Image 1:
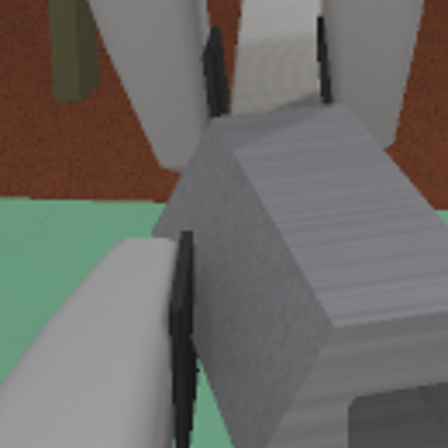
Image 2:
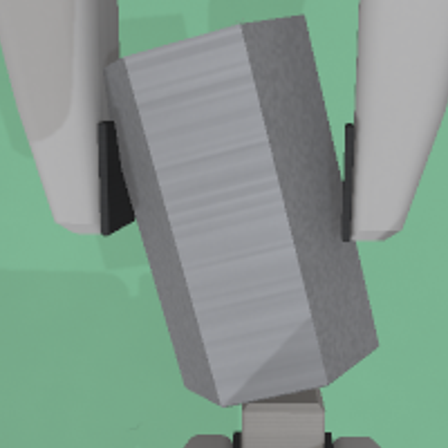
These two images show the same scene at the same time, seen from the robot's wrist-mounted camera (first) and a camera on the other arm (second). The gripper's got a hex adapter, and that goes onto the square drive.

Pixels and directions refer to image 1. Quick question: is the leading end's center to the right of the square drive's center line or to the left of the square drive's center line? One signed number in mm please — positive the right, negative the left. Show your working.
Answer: Leading end at [280, 214], square drive at [279, 210]
Gap along the axis ≈ 4.3 mm
Pushed straight on, it lands at [281, 198]
Its miss has a component of 1.6 px to the right
Scale that way ≈ 8.29 px/mm
Offset = 1.6 / 8.29 = 0.2 mm
Answer: 0.2

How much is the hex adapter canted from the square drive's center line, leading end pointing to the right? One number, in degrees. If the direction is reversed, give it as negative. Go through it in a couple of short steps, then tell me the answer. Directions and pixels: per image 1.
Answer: Leading end at [280, 214]
30 mm back along its center line: [356, 342]
If it were straight, that would be at [277, 354]
The difference has a component of 79.1 px to the right
At about 10.22 px/mm, that's 79.1 / 10.22 = 7.7 mm
Its rear end leans asin(7.7 / 30) = 15° that way, so its leading end points to the left
Answer: -15

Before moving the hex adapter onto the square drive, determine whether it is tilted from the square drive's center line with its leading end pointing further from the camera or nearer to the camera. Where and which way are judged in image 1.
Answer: Further

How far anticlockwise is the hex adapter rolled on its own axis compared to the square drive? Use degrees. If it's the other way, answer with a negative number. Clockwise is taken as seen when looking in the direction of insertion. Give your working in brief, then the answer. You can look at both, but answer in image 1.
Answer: Across its leading end, its midline runs from [158, 230] to [397, 200]
Matched to the square drive, that would run from [159, 241] to [397, 189]
So it's rolled about 5° clockwise
Answer: -5

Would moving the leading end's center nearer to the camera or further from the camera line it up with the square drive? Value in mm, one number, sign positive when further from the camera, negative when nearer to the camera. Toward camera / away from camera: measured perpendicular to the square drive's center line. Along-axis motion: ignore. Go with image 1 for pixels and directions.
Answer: 1.6

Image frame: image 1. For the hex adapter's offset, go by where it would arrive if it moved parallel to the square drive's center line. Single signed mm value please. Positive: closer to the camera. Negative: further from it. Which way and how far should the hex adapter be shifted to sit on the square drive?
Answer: -1.6
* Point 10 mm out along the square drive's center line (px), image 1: [278, 250]
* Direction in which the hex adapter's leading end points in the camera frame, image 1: [-0.27, -0.34, 0.90]
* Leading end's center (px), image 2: [280, 368]
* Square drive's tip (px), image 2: [282, 392]
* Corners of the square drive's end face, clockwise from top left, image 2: [248, 381], [314, 382], [318, 403], [248, 402]
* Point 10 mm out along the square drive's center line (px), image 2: [283, 330]
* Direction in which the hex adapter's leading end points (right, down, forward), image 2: [0.25, 0.93, 0.26]
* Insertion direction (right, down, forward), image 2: [-0.01, 0.96, 0.27]
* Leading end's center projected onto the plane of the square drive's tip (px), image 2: [280, 395]
